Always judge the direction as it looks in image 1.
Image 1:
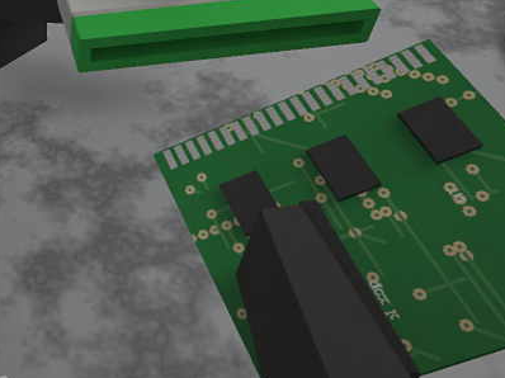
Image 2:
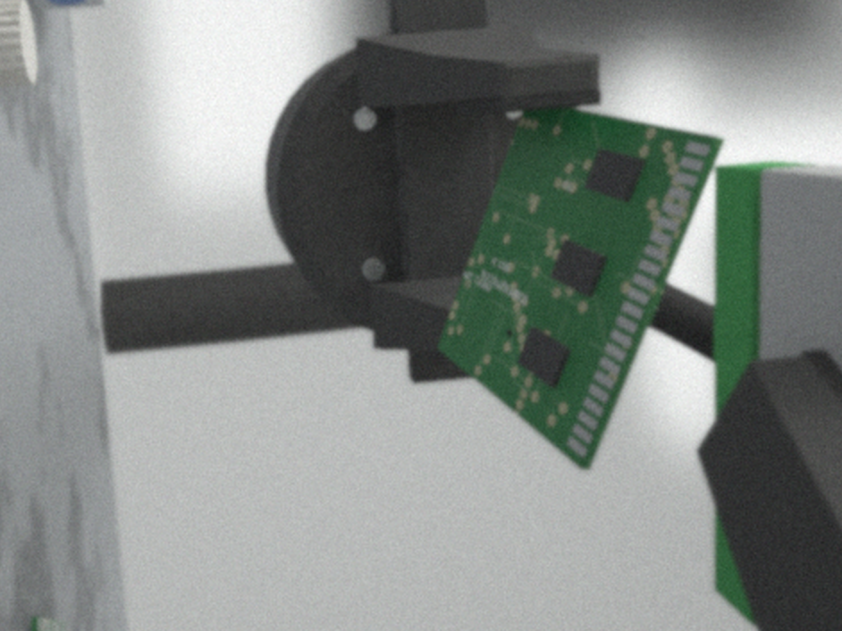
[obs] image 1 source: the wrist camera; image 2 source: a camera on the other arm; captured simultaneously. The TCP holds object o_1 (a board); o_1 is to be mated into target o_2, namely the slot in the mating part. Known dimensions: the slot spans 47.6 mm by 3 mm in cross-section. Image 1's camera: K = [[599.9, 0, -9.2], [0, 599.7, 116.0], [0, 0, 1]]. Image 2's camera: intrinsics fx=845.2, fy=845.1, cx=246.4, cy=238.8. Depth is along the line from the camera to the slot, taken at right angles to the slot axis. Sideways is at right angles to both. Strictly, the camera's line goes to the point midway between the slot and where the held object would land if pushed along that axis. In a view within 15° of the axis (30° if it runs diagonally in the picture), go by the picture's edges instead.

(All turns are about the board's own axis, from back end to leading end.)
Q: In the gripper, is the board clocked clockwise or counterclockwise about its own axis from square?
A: counterclockwise

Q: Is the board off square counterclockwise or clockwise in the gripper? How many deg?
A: 20° counterclockwise

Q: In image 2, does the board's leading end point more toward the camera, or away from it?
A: toward
